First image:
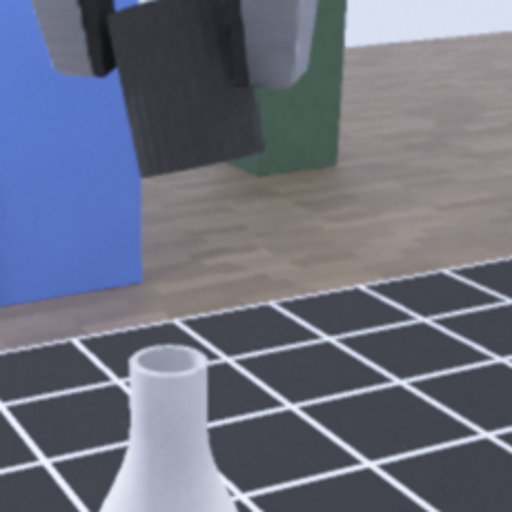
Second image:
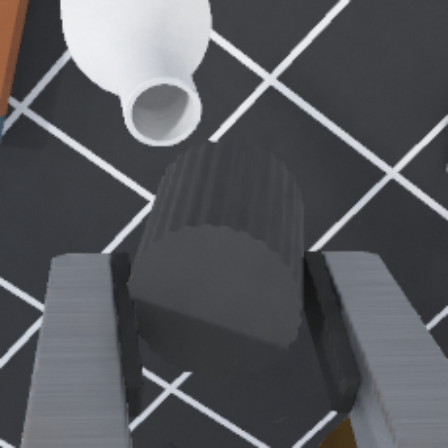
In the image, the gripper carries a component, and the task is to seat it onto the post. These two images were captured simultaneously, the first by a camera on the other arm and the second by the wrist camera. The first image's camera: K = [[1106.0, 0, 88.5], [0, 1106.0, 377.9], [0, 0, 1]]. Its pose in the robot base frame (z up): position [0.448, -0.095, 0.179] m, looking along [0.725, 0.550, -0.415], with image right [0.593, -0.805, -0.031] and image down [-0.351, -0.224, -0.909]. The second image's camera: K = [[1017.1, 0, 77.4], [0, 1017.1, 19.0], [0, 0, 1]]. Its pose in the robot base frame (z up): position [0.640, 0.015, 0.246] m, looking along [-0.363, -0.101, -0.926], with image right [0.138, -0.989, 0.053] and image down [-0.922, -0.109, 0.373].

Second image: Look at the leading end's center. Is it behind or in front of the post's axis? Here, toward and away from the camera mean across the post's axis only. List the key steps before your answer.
The second image: leading end at [229, 206], post at [163, 112]
The first image: leading end at [202, 164], post at [168, 359]
Let g be the gap along the axis, d the offset away from the second image's camera, and s the offset to the right in the second image
s ≈ 4.6 mm
In the second image it looks 12.9 mm out along the axis: 0.47 g + 0.88 d - 0.03 s = 12.9
In the first image it looks 26.9 mm out along the axis: 0.92 g - 0.4 d - 0.05 s = 26.9
Solving: g = 29.2 mm, d = -0.8 mm
So: In front

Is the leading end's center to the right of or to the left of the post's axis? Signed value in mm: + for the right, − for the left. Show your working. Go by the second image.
Leading end at [229, 206], post at [163, 112]
Gap along the axis ≈ 29.2 mm
Pushed straight on, it lands at [191, 98]
Its miss has a component of 31.2 px to the right
Scale that way ≈ 6.81 px/mm
Offset = 31.2 / 6.81 = 4.6 mm
So: 4.6

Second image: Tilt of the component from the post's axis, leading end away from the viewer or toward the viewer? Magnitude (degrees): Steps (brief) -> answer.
Leading end at [229, 206]
20 mm back along its center line: [214, 294]
If it were straight, that would be at [266, 312]
The difference has a component of 27.5 px toward the viewer
At about 7.98 px/mm, that's 27.5 / 7.98 = 3.4 mm
Its rear end leans asin(3.4 / 20) = 10° that way, so its leading end points away from the viewer
So: 10 deg away
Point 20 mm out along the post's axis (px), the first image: [168, 230]
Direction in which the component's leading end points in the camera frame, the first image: [0.22, 0.95, 0.20]
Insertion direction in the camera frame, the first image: [0.03, 0.91, 0.42]
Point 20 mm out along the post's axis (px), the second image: [183, 183]
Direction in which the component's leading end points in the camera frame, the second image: [0.21, -0.27, 0.94]
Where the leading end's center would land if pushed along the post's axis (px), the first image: [200, 358]
